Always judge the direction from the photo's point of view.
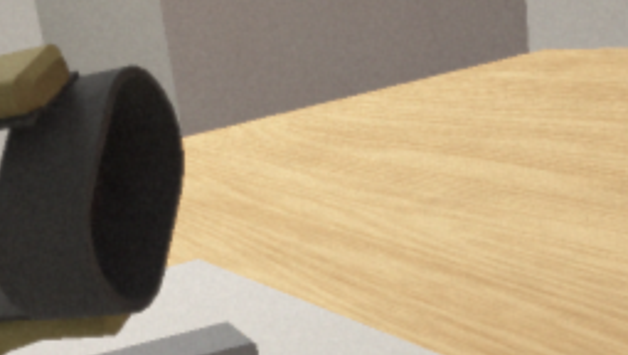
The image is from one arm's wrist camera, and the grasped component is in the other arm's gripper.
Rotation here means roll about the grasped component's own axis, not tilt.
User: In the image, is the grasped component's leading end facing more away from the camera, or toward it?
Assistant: toward

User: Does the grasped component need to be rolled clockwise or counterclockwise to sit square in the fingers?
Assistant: clockwise
